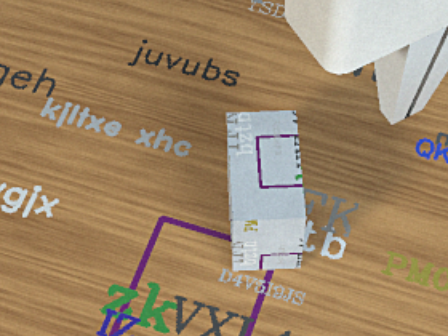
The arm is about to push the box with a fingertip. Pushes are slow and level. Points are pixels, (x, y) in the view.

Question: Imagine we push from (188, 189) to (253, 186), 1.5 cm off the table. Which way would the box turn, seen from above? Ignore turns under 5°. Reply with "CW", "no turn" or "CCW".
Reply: CW
